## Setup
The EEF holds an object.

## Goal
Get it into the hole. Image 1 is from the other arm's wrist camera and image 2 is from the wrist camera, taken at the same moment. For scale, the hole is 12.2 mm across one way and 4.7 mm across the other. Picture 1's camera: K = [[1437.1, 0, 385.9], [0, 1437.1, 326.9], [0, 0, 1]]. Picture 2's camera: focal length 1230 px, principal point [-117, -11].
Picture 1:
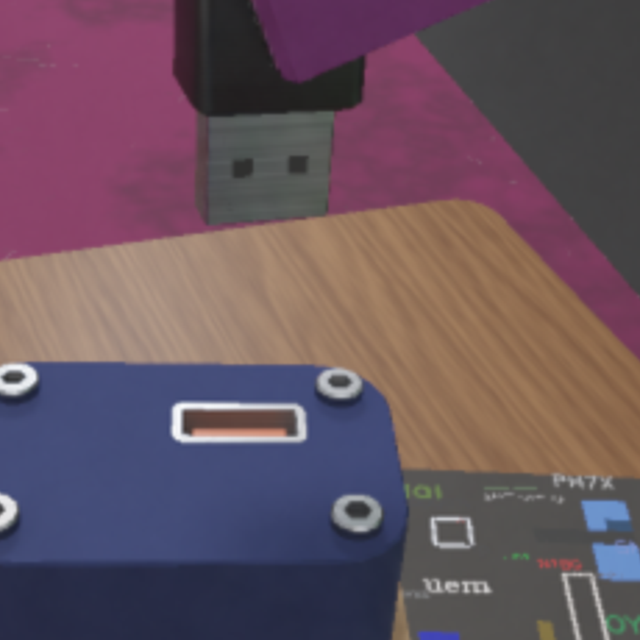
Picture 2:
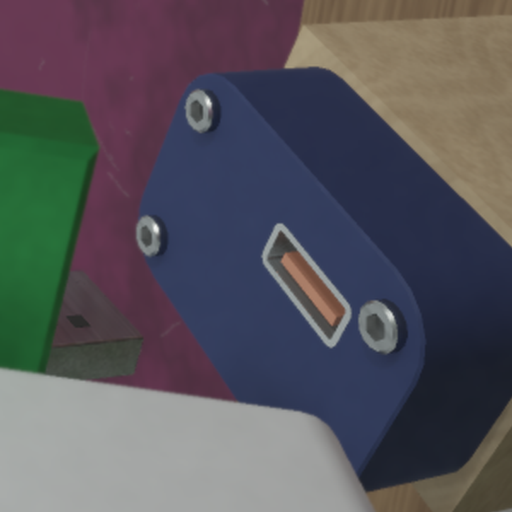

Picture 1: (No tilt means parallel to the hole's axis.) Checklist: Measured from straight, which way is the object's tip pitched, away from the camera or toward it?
The tip is pitched 3° toward the camera.

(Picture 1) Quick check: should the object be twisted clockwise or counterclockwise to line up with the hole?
clockwise

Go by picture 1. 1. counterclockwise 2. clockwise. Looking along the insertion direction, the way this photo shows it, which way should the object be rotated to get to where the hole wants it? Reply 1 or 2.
2

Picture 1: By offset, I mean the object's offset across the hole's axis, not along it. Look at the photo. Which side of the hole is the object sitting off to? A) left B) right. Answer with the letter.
B

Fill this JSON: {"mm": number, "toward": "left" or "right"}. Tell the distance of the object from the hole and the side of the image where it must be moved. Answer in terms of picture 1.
{"mm": 1.0, "toward": "left"}
